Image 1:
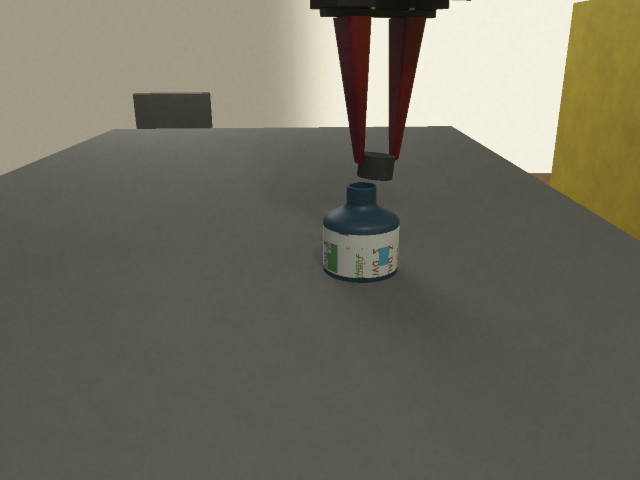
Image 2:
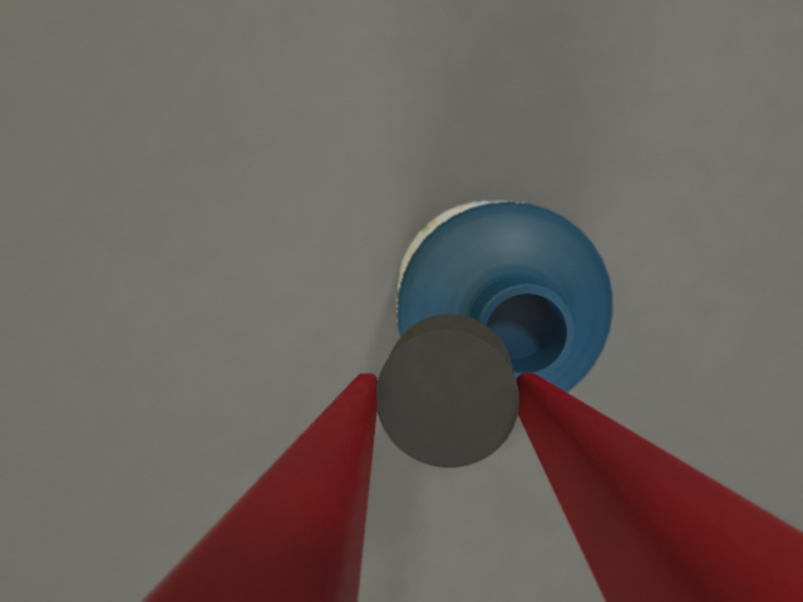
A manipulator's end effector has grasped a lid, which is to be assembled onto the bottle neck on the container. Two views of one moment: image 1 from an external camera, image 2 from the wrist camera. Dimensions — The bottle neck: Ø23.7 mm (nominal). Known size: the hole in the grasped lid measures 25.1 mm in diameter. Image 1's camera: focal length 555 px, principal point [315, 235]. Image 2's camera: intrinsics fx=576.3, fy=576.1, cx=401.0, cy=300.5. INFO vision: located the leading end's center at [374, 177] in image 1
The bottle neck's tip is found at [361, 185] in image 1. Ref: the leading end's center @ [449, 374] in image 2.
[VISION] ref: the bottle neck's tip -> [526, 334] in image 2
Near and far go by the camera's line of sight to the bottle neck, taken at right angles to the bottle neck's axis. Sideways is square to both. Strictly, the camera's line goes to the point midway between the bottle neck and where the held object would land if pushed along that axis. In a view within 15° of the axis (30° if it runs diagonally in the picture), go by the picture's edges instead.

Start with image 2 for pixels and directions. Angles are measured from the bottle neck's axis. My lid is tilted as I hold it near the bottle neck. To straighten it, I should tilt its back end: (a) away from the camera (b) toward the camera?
a
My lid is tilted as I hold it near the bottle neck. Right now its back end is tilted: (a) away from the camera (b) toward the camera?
b
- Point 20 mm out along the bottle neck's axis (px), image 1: [362, 160]
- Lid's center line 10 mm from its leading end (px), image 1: [376, 165]
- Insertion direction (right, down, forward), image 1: [0.01, 0.95, 0.32]
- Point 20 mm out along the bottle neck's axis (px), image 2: [547, 356]
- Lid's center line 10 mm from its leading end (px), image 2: [447, 387]
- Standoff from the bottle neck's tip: 2.8 mm
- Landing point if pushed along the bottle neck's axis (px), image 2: [448, 371]
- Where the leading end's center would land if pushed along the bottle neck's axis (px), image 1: [374, 180]
